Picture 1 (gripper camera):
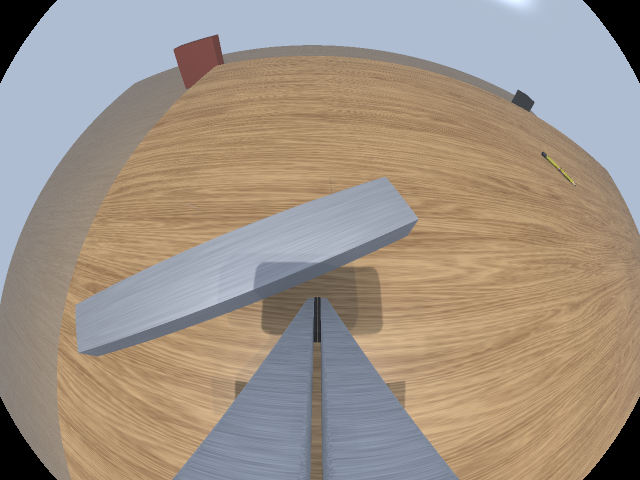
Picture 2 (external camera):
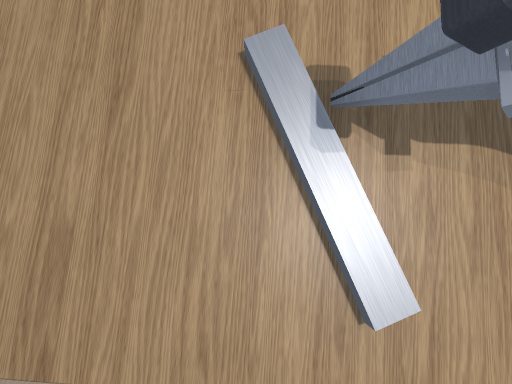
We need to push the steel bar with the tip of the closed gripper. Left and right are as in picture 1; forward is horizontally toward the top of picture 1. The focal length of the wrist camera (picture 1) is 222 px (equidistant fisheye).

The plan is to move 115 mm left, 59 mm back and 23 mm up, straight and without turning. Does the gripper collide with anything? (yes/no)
no

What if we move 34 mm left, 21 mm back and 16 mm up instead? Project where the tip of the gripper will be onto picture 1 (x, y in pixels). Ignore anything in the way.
(244, 336)

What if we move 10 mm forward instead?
(317, 284)

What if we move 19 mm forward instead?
(317, 268)
